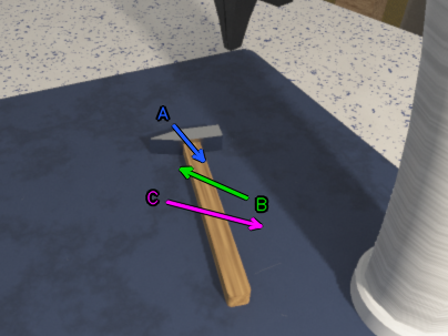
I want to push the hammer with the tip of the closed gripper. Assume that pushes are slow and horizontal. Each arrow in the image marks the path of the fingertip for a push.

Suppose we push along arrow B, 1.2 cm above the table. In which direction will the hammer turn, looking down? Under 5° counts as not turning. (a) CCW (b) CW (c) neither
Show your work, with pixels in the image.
The push goes from [246, 198] to [181, 169].
In the image, it goes mostly left.
The center of mass is at [194, 149].
The push's line passes below the center of mass.
Pushing left, below the center of mass, turns it clockwise.
Answer: b
